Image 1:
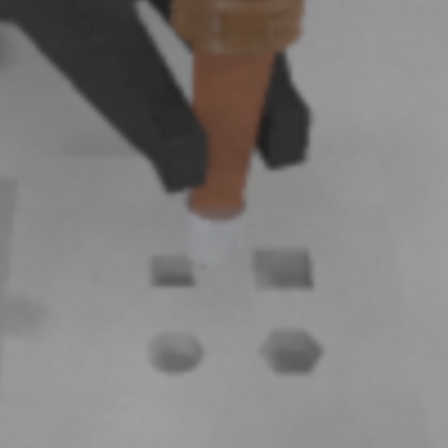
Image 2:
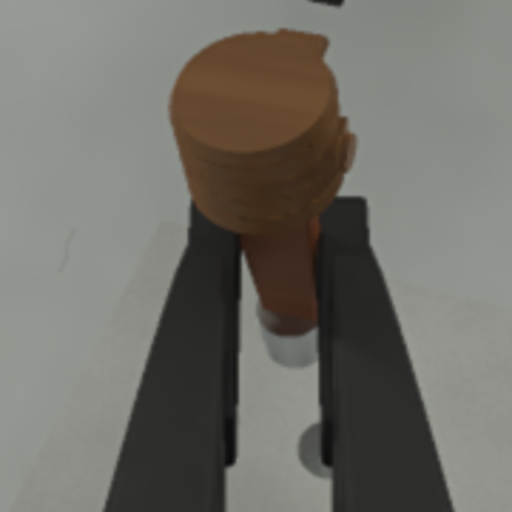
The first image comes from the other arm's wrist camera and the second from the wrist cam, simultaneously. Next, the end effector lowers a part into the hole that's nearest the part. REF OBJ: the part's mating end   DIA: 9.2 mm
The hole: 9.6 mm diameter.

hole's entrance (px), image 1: [174, 352]
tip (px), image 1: [210, 248]
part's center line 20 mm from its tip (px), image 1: [223, 137]
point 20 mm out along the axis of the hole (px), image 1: [175, 267]
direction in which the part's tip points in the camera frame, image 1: [-0.05, 0.75, 0.66]
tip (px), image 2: [297, 339]
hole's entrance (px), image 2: [330, 449]
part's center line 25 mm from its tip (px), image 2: [277, 233]
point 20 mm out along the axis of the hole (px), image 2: [334, 371]
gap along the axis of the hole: 24.4 mm
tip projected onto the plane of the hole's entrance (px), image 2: [295, 436]
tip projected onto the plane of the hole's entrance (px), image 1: [206, 353]
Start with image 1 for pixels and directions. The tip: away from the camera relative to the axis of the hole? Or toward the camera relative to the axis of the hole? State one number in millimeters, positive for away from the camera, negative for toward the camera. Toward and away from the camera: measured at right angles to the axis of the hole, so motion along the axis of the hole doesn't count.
-0.2
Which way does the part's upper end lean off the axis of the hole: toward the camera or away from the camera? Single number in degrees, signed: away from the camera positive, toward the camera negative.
7
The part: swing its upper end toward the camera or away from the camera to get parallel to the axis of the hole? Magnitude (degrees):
7 deg toward
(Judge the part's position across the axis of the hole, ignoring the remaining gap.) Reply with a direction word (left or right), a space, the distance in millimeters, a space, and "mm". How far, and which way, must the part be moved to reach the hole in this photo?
left 5.4 mm
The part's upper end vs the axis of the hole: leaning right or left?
right
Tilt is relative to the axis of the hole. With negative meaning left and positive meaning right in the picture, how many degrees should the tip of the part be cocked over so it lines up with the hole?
4°
